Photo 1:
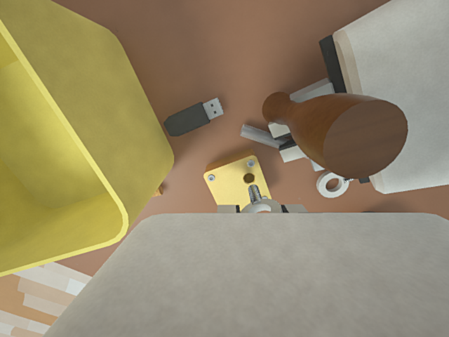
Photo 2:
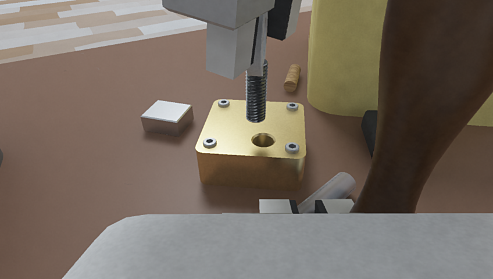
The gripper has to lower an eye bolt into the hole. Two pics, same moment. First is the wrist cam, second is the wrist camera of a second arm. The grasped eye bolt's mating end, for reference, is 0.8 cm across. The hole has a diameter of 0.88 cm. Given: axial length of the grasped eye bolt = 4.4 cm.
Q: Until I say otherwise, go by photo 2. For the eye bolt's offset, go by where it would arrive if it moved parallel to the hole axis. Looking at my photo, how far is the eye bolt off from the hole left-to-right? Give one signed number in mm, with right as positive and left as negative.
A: -3.2 mm
